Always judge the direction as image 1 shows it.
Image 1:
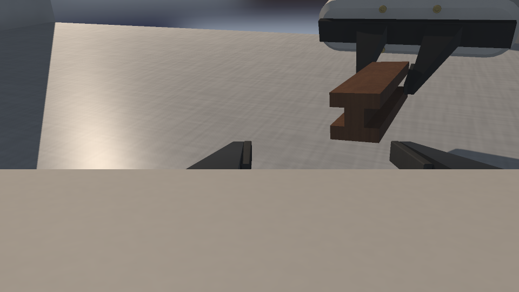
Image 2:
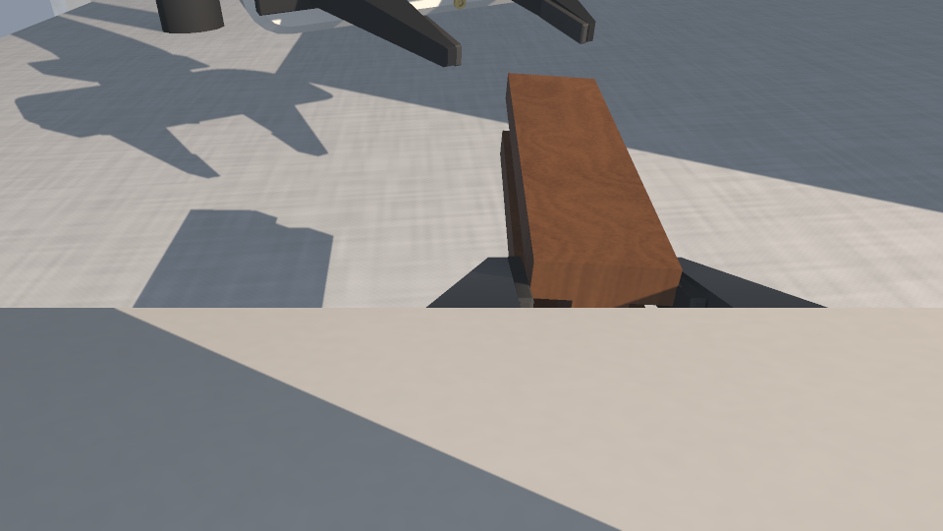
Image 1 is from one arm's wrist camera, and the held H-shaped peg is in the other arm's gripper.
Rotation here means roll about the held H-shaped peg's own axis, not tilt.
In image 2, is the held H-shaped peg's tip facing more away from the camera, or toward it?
Away
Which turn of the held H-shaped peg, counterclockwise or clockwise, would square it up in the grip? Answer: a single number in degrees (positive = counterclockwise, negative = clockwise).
-4
